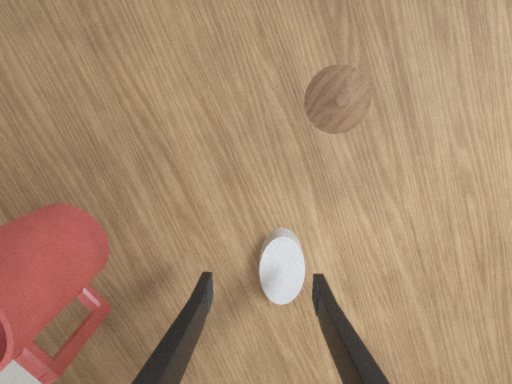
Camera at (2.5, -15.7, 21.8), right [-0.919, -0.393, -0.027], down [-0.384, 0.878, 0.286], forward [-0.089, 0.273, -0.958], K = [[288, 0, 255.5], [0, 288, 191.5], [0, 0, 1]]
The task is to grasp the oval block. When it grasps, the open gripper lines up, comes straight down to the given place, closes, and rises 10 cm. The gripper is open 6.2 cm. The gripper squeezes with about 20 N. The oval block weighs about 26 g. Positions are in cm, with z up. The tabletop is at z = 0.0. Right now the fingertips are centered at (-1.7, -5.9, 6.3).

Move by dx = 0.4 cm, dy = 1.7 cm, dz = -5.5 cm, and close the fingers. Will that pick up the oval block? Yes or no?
No
